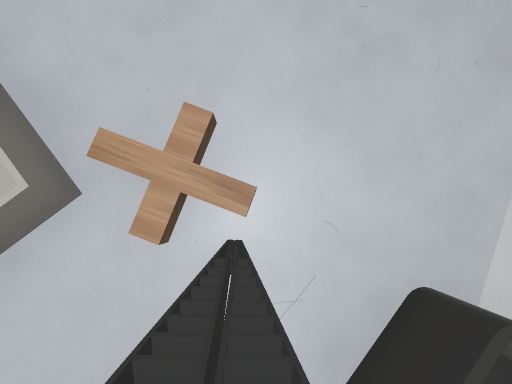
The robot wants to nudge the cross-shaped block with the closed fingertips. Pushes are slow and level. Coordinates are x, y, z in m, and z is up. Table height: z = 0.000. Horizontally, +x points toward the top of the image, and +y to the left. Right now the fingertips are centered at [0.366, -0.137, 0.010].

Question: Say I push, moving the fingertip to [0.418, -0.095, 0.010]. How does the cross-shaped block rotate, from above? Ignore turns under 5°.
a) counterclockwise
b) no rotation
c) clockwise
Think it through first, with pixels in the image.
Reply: The push goes from [234, 248] to [169, 166].
In the image, it goes mostly up.
The center of mass is at [175, 174].
The push's line passes through the center of mass.
Pushing up, through the center of mass, slides it with almost no turn.
Answer: b

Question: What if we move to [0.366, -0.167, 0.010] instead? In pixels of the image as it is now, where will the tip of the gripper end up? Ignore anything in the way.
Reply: [282, 248]

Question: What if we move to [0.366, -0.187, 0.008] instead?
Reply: [312, 248]
